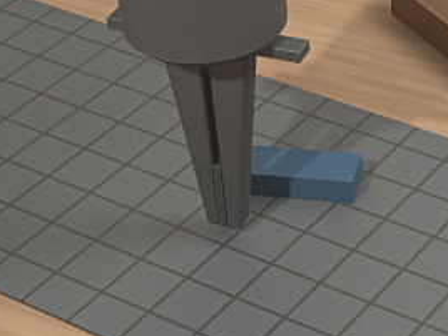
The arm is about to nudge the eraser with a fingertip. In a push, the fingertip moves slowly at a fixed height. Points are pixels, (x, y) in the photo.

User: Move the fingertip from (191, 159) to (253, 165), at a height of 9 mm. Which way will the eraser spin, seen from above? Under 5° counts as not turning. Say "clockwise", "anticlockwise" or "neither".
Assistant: neither
